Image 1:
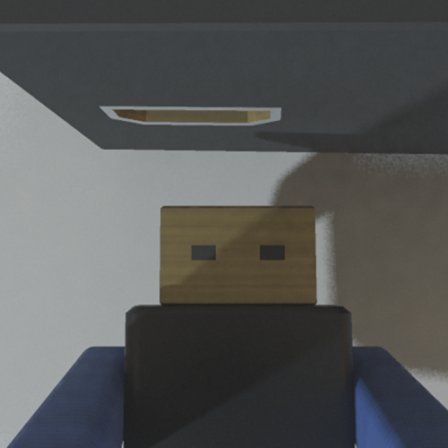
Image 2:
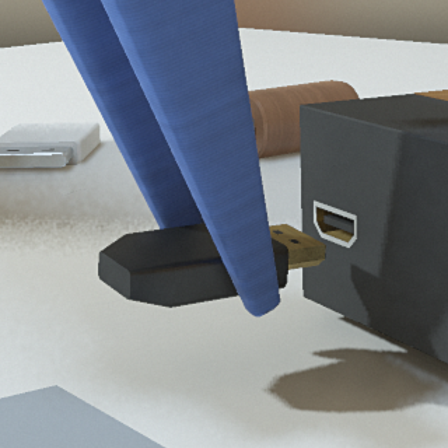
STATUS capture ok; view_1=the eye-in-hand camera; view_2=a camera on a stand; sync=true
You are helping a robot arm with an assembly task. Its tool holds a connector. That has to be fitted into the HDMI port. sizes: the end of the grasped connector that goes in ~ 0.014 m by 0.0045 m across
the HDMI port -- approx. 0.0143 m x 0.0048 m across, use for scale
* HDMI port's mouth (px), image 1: [193, 116]
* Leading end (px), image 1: [236, 208]
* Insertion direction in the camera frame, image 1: [0.03, -0.99, 0.11]
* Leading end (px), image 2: [306, 245]
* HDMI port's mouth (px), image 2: [334, 225]
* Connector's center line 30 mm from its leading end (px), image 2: [152, 269]
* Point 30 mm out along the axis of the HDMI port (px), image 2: [185, 248]
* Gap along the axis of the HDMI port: 8 mm
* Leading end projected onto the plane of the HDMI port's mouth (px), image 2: [346, 238]
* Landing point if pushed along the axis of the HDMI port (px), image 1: [239, 121]
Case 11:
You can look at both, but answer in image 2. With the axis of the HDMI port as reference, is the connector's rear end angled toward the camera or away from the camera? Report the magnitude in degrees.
Toward, 2°
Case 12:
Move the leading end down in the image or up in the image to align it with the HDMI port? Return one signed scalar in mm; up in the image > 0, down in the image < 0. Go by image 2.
3
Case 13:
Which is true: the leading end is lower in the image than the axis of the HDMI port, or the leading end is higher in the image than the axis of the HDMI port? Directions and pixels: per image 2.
Lower
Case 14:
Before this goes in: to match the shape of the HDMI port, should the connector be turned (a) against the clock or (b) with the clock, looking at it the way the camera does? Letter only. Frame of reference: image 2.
a
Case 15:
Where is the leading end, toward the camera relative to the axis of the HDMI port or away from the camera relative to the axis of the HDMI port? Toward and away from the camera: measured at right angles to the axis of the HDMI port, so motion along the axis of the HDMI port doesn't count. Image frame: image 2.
Toward
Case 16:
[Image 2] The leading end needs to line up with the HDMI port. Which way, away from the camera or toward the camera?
Away
